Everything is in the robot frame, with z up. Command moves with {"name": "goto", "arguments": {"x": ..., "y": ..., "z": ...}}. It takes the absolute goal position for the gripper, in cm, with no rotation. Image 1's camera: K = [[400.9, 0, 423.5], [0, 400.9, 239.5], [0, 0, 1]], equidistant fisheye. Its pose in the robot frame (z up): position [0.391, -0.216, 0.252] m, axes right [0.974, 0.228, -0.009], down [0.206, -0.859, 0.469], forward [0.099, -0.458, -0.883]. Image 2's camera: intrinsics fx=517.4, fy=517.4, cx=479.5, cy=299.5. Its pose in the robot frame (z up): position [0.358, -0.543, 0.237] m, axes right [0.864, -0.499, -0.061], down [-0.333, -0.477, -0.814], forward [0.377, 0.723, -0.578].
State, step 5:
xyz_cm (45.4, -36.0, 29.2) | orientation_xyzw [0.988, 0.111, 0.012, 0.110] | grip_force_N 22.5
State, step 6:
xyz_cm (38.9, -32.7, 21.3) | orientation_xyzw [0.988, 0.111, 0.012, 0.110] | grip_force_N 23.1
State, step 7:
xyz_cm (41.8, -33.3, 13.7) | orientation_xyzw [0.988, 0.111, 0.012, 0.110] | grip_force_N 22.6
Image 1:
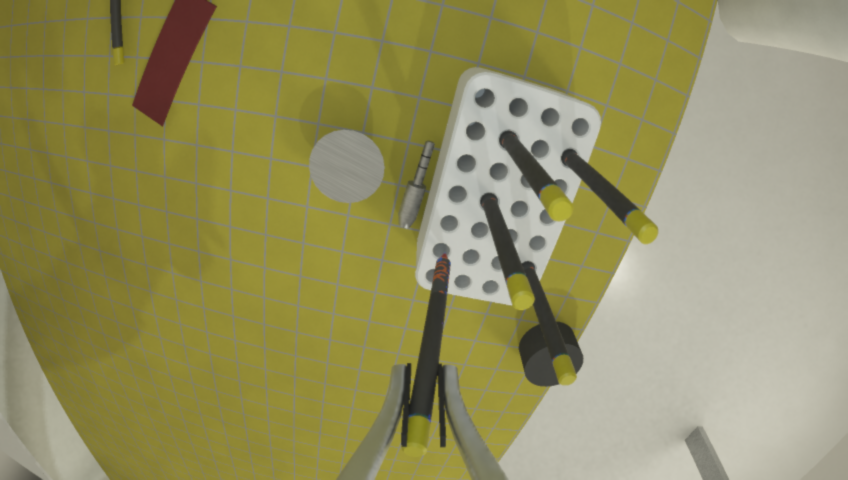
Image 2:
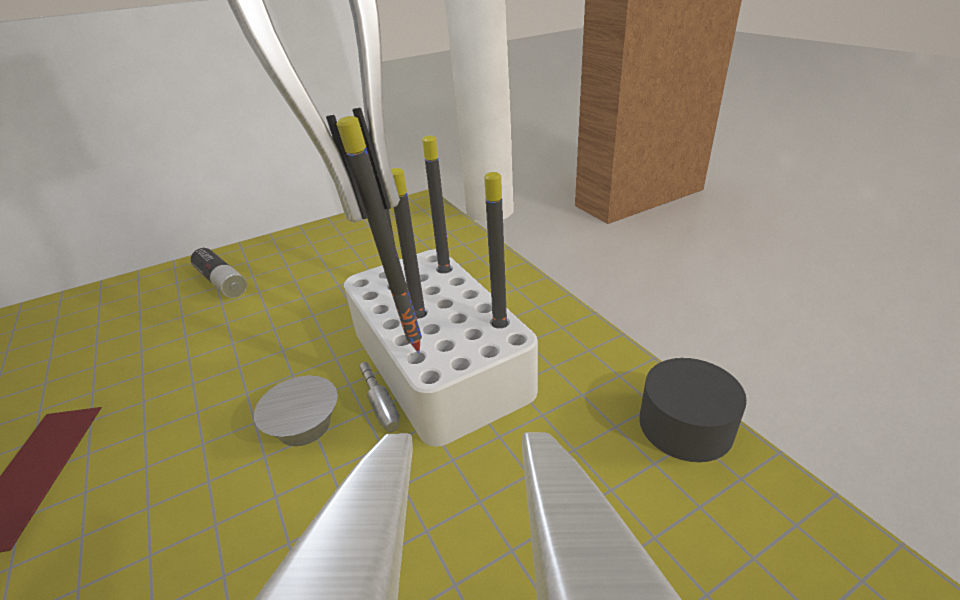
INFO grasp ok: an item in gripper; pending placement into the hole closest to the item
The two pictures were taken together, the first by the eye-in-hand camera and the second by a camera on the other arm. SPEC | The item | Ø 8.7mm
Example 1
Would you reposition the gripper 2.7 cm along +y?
{"name": "goto", "arguments": {"x": 41.8, "y": -30.6, "z": 13.7}}

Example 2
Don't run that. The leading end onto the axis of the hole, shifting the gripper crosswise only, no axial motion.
{"name": "goto", "arguments": {"x": 41.6, "y": -33.3, "z": 13.7}}

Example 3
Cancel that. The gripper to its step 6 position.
{"name": "goto", "arguments": {"x": 38.9, "y": -32.7, "z": 21.3}}
